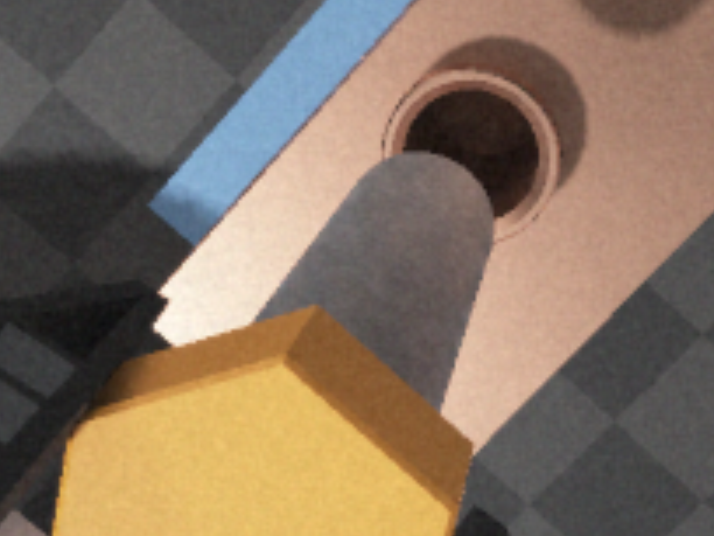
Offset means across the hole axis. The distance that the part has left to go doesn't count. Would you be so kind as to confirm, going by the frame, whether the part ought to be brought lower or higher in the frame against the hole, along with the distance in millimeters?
Higher, 1 mm

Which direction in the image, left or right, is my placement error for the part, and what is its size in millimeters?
Left, 4 mm

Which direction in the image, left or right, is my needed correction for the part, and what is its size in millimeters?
Right, 4 mm

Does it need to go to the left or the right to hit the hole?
right
